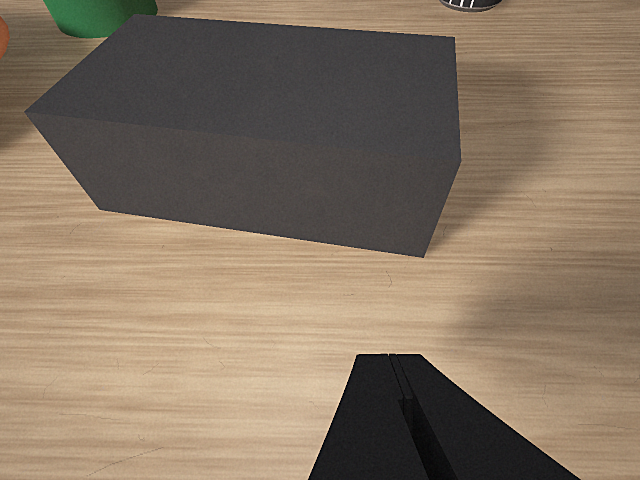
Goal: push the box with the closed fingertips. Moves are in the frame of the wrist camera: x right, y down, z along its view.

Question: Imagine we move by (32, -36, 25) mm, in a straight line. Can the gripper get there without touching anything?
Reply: Yes.
